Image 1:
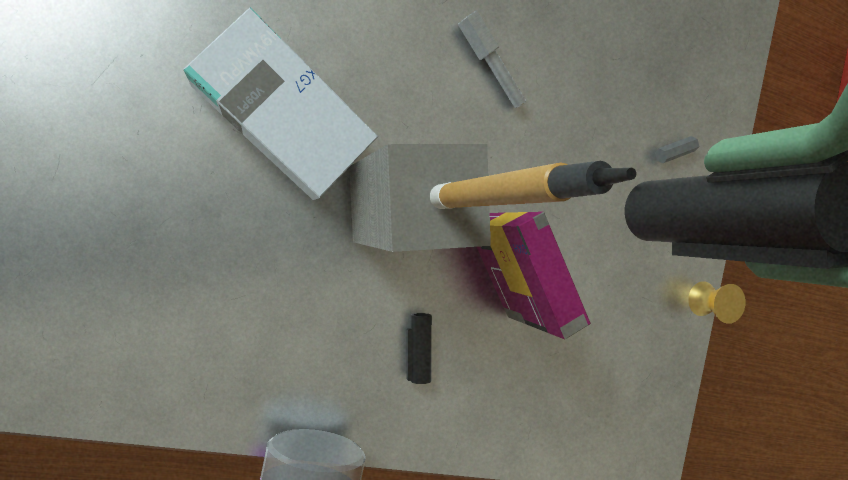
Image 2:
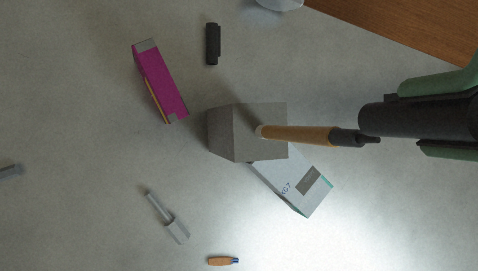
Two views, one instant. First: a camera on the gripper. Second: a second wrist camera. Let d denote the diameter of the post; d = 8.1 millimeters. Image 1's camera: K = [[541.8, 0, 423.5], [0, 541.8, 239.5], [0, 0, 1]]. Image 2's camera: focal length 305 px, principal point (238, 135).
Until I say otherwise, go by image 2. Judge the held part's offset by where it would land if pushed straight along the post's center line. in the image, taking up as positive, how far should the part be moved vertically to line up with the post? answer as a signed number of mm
-7 mm
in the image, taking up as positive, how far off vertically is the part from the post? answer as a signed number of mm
+7 mm
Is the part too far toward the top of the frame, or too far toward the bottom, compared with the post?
Too far toward the top
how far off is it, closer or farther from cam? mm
closer, 4 mm
